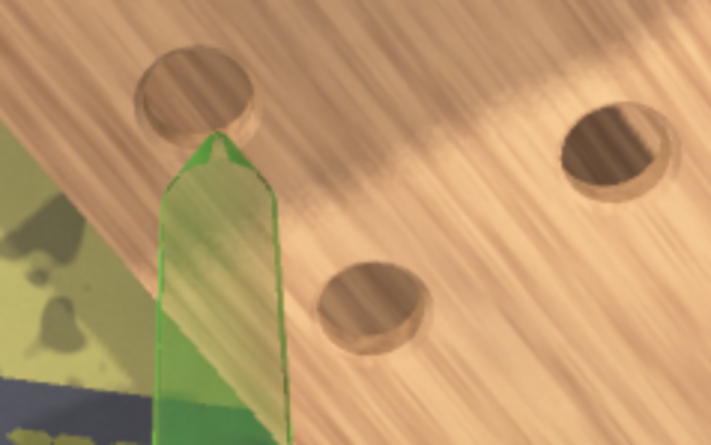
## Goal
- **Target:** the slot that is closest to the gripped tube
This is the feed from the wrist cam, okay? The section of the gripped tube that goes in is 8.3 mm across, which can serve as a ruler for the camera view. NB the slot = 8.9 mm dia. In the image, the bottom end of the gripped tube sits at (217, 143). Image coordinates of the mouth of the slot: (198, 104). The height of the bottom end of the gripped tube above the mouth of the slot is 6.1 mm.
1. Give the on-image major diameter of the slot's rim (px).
112
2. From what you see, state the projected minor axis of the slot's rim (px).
100
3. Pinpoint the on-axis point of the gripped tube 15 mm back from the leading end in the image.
(220, 285)
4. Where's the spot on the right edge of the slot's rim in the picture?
(254, 102)
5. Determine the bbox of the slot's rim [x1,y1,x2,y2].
[142, 53, 254, 154]
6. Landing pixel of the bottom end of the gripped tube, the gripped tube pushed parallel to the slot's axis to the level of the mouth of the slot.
(216, 102)
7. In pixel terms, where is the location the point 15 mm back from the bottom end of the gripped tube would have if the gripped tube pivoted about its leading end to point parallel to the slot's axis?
(222, 262)
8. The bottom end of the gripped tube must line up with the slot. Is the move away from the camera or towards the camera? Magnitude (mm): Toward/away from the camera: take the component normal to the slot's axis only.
0 mm
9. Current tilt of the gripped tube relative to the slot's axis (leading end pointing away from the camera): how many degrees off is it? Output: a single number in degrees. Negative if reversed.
-7.0
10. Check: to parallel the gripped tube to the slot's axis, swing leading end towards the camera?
no
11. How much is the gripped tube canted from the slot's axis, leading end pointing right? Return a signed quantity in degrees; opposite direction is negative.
0.6
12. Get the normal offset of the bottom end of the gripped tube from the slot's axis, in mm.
1
